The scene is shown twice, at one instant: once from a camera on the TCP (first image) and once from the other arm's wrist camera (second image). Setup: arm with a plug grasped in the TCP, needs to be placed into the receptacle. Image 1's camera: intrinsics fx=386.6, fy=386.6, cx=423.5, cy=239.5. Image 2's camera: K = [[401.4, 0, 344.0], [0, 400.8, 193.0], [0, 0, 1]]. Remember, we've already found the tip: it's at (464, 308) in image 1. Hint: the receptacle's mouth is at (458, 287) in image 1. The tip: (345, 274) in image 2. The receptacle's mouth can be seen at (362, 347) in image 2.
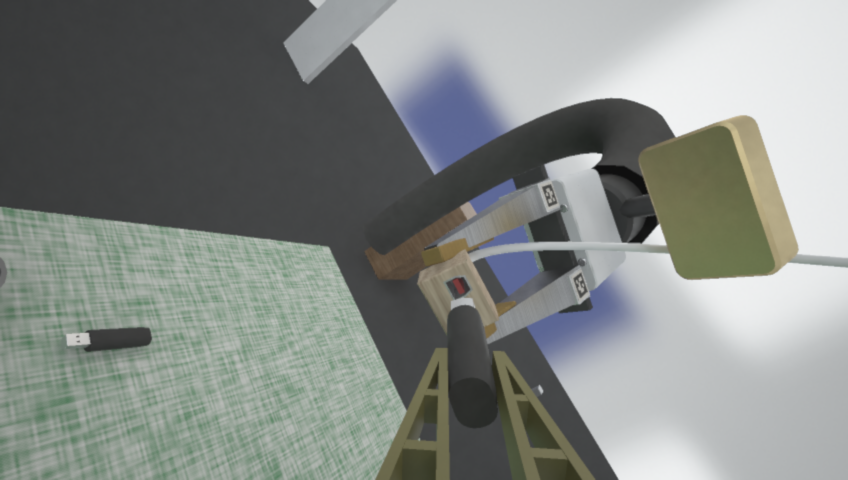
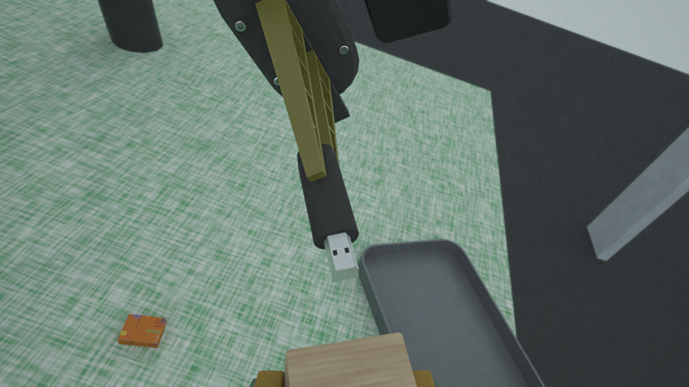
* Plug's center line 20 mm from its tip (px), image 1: (467, 337)
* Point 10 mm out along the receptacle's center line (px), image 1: (459, 296)
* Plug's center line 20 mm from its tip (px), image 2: (331, 218)
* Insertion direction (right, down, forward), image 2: [0.19, 0.78, -0.59]
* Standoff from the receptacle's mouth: 20.5 mm
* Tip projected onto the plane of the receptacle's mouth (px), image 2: (361, 345)
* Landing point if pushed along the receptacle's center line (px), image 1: (462, 287)
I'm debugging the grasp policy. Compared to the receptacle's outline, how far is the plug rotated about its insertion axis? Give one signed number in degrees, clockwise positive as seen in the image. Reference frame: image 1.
9°
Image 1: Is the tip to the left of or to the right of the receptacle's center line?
Right
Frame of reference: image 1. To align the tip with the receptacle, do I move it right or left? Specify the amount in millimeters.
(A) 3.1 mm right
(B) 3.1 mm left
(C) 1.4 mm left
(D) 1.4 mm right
C
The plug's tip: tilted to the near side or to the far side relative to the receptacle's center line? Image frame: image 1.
Near side
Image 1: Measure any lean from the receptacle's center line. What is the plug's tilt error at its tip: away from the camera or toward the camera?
The tip is off by 2° toward the camera.
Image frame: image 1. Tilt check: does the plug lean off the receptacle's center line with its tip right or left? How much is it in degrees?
0 degrees
